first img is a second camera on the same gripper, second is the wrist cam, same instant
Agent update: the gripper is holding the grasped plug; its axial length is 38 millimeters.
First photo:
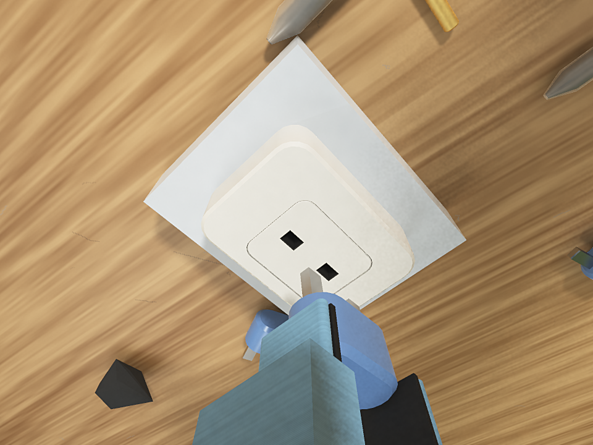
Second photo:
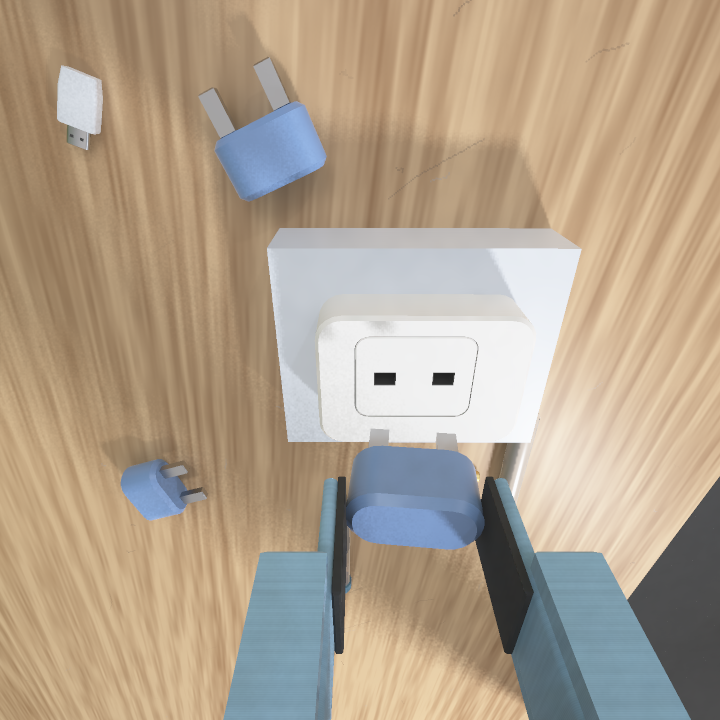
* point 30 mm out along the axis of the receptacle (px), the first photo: [312, 306]

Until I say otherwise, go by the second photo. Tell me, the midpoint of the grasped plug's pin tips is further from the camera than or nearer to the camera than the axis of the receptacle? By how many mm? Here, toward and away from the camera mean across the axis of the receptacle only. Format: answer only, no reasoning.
6.0 mm further
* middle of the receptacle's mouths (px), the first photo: [310, 256]
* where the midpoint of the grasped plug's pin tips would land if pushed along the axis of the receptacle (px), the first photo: [326, 251]
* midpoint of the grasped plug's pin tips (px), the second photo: [412, 434]

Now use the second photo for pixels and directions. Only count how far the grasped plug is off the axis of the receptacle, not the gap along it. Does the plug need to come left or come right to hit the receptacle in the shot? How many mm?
Right, 4.0 mm

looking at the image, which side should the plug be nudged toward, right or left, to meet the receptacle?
right

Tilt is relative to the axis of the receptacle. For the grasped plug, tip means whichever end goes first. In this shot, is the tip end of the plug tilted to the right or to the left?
It's tilted to the right.

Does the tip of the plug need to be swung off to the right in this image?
No.
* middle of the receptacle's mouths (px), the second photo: [414, 379]
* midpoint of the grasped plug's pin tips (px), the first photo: [330, 289]
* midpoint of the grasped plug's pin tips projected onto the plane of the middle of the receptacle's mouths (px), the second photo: [406, 393]
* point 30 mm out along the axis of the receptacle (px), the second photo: [424, 431]
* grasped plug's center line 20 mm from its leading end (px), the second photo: [413, 478]
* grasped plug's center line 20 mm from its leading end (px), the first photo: [338, 333]

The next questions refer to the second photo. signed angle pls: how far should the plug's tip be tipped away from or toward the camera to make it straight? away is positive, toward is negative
-2°

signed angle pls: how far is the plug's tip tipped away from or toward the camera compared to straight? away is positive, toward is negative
+2°

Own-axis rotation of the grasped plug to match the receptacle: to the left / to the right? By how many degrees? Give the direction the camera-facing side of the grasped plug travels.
0 deg

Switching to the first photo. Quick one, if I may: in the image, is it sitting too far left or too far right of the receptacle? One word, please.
right

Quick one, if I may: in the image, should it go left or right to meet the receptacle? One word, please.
left

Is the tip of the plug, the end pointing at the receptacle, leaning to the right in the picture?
No

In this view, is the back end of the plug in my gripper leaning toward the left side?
No
